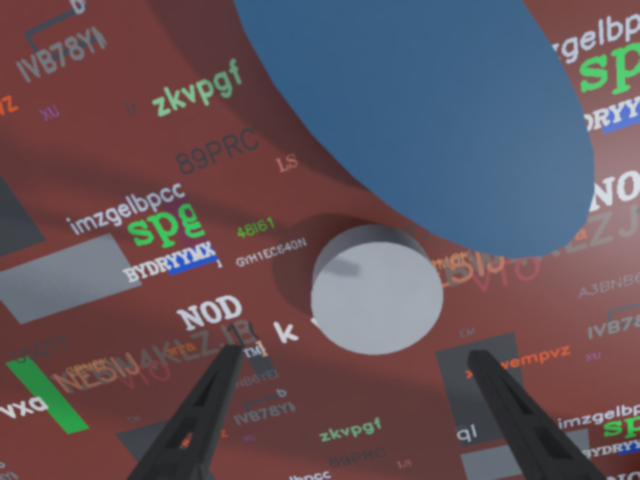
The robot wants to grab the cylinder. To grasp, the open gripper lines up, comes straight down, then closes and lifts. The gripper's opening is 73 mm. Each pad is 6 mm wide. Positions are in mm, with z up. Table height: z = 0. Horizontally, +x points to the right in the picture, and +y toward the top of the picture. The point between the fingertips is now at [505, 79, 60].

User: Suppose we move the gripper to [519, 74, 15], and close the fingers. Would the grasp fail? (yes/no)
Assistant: no
